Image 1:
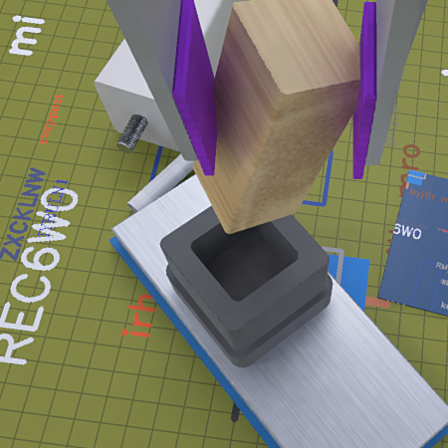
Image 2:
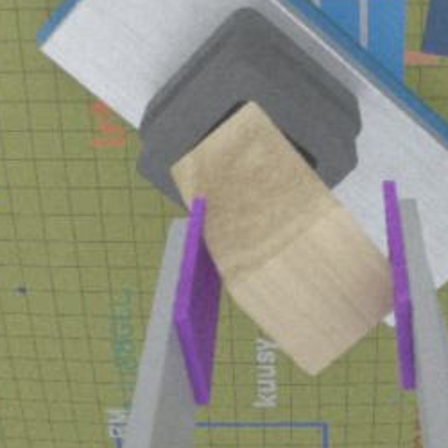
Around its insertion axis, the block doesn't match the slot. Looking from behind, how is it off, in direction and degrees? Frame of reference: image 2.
Clockwise by 11°
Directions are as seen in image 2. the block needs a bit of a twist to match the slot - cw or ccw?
ccw
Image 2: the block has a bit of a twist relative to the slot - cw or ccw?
cw
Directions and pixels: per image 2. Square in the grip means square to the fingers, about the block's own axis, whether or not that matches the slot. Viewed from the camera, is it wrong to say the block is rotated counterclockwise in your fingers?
No
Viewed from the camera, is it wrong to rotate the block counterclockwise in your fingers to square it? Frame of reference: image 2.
Yes
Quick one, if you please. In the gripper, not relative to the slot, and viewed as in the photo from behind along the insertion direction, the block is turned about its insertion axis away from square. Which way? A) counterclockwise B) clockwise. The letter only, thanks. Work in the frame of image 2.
A
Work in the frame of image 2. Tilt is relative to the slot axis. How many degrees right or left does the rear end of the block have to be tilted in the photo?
16° left.
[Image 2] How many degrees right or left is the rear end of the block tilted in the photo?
16° right.
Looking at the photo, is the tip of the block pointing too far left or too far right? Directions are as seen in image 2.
It's pointing too far left.
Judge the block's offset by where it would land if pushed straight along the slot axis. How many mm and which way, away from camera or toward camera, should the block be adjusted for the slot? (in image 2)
8.2 mm away from the camera.
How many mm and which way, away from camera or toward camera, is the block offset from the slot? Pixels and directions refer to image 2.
8.2 mm toward the camera.
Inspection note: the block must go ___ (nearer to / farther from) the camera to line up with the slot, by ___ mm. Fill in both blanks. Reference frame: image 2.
Farther from, 8.2 mm
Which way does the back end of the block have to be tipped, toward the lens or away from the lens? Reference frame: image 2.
Away from the lens
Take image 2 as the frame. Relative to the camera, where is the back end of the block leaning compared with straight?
Toward the camera
